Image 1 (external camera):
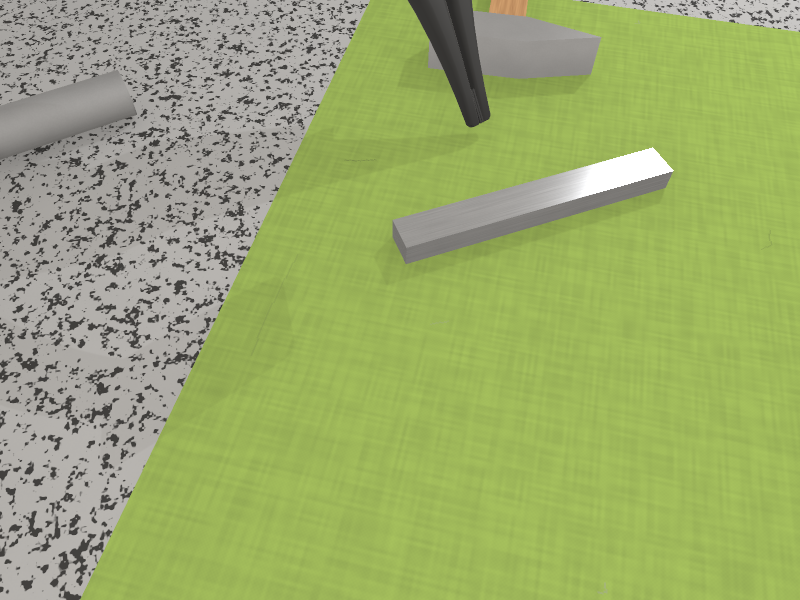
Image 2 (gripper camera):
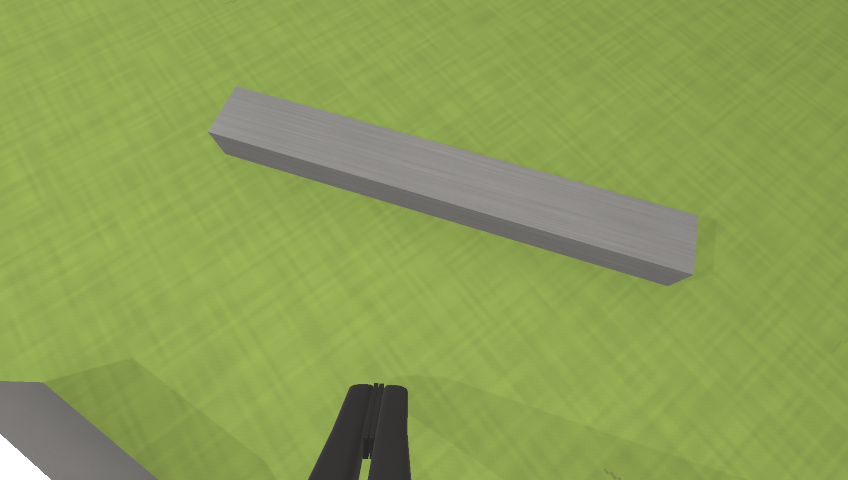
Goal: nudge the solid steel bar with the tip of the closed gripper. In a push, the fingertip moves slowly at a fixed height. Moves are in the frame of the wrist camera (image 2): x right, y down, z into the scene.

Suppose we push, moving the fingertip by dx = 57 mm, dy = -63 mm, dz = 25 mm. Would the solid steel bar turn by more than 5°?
Yes.

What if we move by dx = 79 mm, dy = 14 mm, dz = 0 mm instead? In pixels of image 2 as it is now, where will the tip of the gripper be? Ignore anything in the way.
[670, 443]

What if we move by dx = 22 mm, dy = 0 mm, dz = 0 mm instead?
[459, 392]
